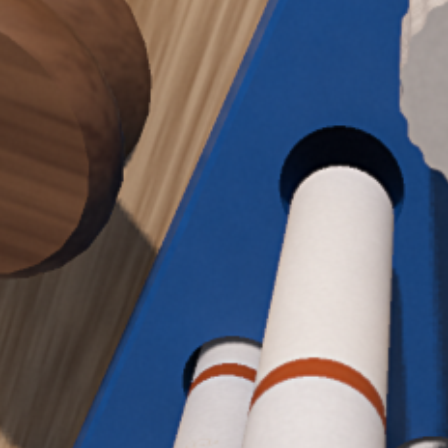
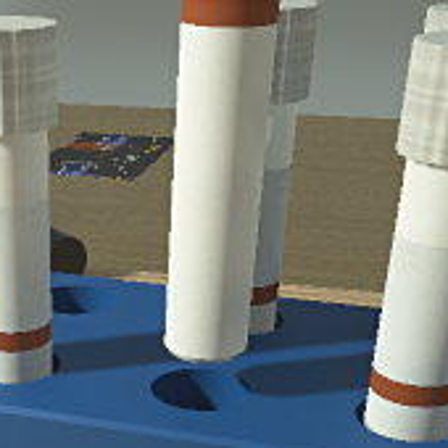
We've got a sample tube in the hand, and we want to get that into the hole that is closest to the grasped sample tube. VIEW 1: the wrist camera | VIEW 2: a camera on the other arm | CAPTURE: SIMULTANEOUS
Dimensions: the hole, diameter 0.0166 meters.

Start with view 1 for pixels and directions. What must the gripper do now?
It's lined up and straight, so push it straight in.
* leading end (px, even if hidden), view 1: (342, 216)
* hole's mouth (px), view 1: (342, 191)
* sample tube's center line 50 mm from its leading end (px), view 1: (316, 427)
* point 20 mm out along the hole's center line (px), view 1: (334, 256)
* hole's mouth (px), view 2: (200, 388)
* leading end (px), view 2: (205, 348)
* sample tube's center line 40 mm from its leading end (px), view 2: (224, 87)
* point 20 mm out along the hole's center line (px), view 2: (208, 272)
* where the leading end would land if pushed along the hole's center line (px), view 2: (202, 387)
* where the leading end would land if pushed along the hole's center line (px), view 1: (344, 194)
